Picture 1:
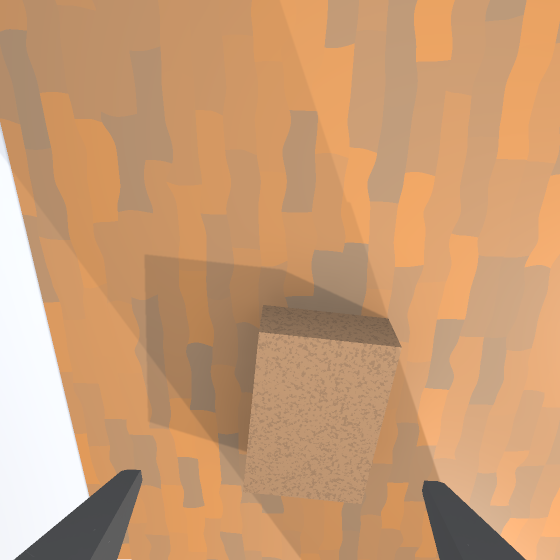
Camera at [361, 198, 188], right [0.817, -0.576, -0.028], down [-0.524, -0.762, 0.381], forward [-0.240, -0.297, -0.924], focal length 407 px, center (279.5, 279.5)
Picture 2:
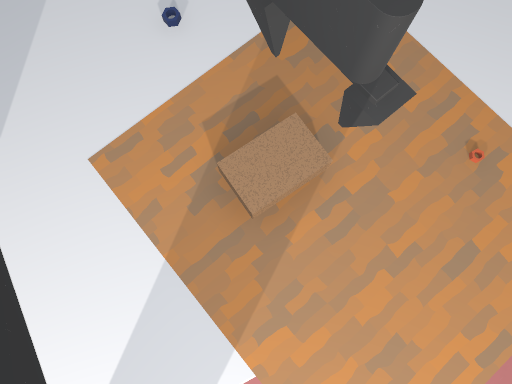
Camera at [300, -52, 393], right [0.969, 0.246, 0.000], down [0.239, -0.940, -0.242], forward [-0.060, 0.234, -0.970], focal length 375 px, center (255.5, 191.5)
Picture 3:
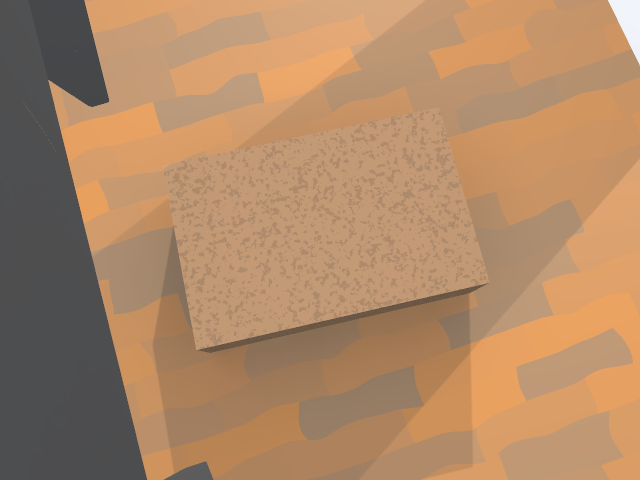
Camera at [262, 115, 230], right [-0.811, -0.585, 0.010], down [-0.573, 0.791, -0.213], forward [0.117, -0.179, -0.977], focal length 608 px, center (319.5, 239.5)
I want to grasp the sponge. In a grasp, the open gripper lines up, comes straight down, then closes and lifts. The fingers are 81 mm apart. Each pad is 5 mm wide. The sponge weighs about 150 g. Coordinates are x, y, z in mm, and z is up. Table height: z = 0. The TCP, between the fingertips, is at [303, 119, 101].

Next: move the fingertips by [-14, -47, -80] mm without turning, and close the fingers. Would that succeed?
Yes

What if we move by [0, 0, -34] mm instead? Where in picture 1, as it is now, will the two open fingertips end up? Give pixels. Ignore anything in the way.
[173, 398] and [394, 405]

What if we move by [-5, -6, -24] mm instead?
[164, 434] and [395, 442]

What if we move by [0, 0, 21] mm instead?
[112, 545] and [448, 559]

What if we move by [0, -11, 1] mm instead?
[166, 500] and [441, 510]

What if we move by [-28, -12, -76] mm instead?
[169, 385] and [336, 390]
